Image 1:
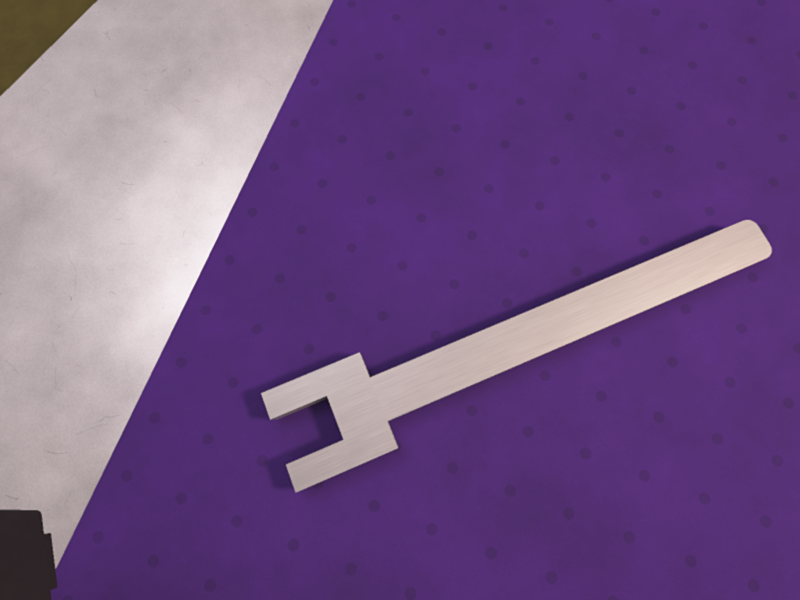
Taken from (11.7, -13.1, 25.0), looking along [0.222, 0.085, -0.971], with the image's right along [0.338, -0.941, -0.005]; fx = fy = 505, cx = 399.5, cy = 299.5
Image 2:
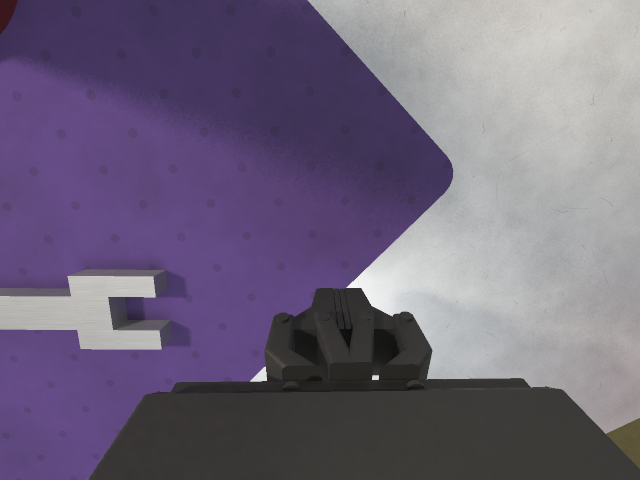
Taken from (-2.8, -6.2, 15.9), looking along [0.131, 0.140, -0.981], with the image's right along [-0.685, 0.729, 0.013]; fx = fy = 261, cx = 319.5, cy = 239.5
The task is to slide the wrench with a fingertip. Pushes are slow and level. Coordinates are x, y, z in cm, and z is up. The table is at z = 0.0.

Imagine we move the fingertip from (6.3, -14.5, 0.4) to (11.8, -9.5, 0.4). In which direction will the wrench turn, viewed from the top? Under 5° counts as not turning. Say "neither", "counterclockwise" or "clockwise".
clockwise
